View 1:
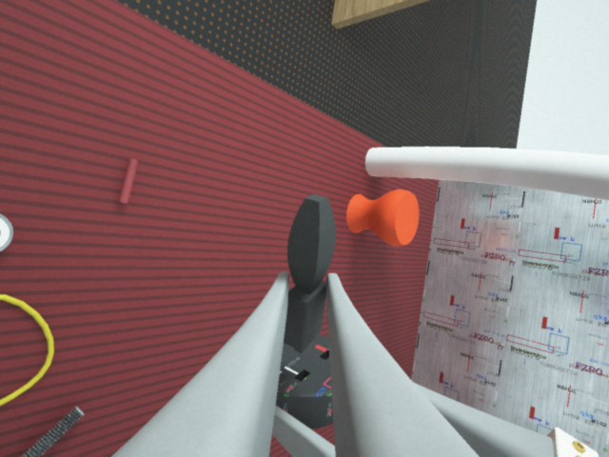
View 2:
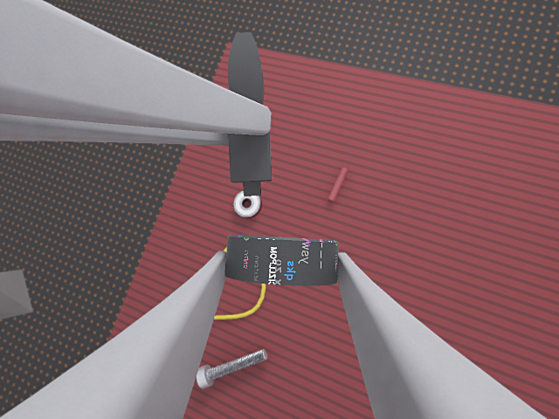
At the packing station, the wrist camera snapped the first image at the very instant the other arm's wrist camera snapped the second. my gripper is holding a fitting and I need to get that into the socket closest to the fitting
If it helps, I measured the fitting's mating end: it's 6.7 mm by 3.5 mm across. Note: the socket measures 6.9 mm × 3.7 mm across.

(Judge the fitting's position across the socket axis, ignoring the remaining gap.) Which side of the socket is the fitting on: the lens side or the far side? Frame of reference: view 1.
the lens side

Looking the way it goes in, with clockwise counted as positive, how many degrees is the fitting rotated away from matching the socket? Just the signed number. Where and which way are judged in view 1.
-6

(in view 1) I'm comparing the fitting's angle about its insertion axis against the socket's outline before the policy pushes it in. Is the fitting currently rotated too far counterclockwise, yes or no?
Yes.

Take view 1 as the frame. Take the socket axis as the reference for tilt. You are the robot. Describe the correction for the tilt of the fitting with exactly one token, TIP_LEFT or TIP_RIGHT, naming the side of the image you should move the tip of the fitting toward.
TIP_RIGHT

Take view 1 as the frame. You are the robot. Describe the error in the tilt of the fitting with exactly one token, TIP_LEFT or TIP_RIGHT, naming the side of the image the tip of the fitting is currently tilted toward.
TIP_LEFT

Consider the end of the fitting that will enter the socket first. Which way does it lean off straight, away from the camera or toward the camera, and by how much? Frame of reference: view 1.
Away from the camera, 9°

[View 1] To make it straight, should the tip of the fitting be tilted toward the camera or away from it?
The tip should be tilted 9° toward the camera.

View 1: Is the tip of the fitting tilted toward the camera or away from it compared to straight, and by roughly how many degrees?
Away from the camera, 9°

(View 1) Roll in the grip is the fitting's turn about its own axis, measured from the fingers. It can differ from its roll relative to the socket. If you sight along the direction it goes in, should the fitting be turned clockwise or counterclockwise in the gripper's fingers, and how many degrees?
Counterclockwise, 30 degrees

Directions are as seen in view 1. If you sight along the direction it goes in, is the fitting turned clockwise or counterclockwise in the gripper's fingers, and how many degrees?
Clockwise, 30 degrees

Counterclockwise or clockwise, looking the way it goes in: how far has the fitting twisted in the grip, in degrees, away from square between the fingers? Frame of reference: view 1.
clockwise, 30 degrees
